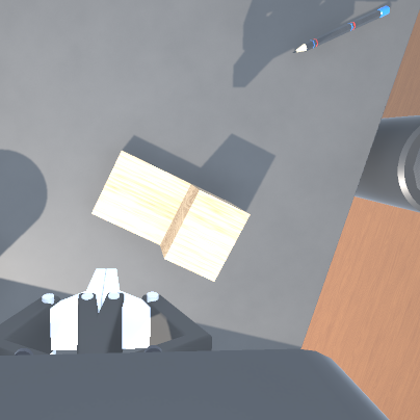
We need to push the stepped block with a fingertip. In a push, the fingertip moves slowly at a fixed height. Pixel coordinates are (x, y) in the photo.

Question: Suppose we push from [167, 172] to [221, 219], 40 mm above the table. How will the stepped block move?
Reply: It slides, and turns clockwise by about 35° (seen from above).
